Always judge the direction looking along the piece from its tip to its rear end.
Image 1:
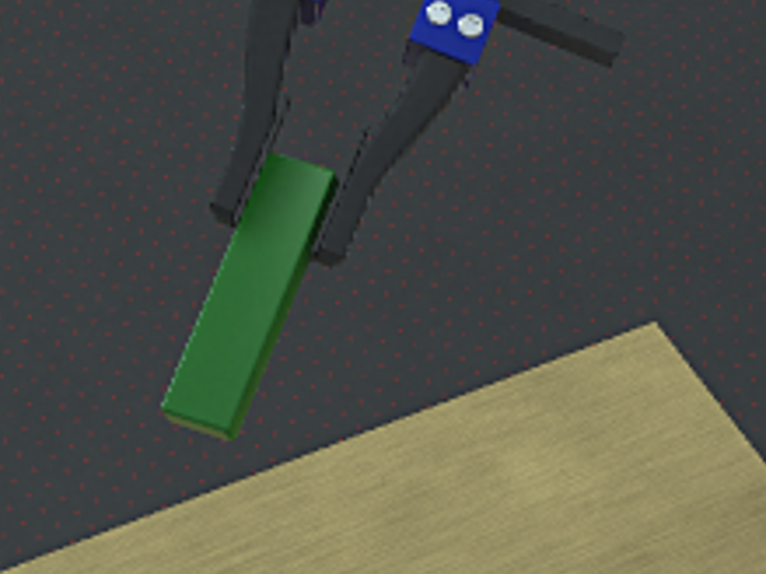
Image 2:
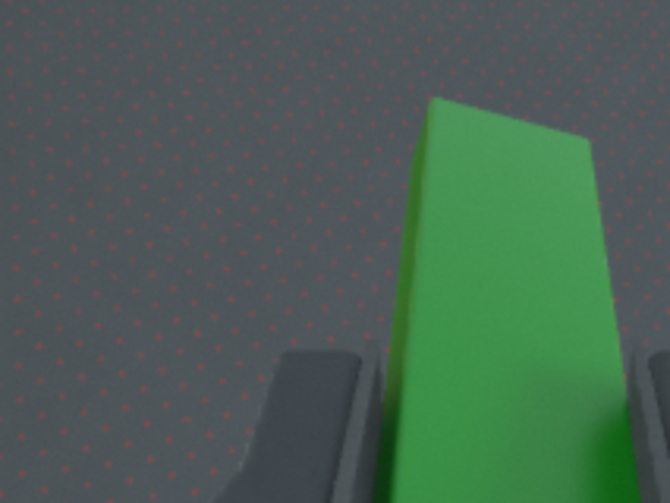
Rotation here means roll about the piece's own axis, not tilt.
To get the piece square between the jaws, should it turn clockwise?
yes
